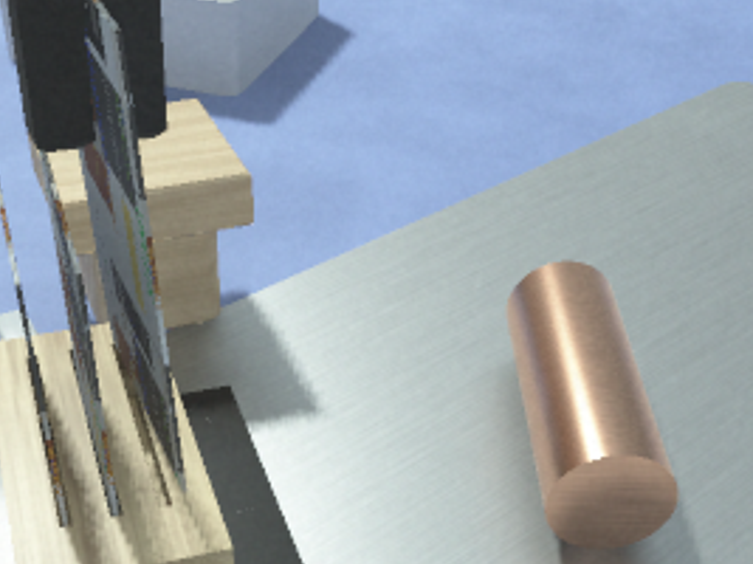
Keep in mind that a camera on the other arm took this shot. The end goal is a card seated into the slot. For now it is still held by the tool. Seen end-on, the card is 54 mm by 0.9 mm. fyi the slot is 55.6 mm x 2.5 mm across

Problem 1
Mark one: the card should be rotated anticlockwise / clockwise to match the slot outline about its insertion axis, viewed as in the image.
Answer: clockwise
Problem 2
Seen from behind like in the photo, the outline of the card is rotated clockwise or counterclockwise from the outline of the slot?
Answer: counterclockwise
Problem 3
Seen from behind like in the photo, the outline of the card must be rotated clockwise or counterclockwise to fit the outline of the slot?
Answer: clockwise
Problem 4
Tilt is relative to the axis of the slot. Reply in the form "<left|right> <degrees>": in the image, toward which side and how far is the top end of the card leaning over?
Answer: left 2
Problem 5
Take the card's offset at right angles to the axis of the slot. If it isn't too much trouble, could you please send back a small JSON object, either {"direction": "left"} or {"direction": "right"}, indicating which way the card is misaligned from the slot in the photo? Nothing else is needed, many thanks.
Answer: {"direction": "right"}
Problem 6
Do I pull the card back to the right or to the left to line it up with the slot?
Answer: left
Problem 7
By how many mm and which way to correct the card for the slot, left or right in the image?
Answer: 2 mm left
